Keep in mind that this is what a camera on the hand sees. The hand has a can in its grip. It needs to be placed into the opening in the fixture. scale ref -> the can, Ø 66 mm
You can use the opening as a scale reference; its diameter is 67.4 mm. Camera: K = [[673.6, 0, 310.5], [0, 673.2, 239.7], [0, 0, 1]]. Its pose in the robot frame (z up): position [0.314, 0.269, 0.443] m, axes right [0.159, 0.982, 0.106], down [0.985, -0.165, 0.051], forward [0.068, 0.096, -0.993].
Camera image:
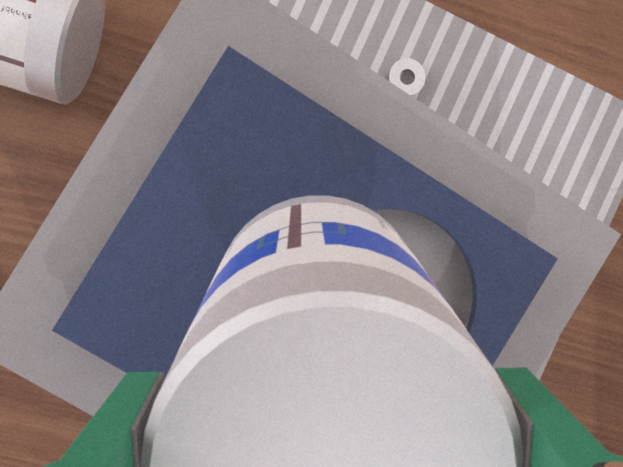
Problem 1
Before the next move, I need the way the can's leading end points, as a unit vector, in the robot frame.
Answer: [-0.14, 0.12, -0.98]

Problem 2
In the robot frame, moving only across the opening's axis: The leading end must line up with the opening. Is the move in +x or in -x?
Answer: +x
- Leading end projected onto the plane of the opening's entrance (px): (309, 283)
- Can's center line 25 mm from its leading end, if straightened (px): (327, 304)
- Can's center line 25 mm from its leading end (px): (319, 318)

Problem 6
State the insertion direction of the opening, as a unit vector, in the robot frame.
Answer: [0.00, 0.00, -1.00]
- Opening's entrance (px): (390, 298)

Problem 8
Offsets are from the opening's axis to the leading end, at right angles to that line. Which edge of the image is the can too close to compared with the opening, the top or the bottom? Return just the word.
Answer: top

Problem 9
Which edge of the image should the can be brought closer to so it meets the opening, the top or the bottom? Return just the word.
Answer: bottom
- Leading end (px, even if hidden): (317, 293)

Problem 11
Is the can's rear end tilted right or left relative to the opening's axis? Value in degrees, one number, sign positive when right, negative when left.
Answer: -5.2

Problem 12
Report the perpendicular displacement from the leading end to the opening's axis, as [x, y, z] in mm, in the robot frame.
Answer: [10.8, 29.3, 0.0]
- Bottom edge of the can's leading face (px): (317, 380)
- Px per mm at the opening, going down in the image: 2.6
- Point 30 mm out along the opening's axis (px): (410, 311)

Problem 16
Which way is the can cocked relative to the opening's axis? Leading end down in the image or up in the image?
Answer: Up

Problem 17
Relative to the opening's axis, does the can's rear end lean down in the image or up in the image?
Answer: Down
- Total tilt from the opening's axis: 10.6 deg
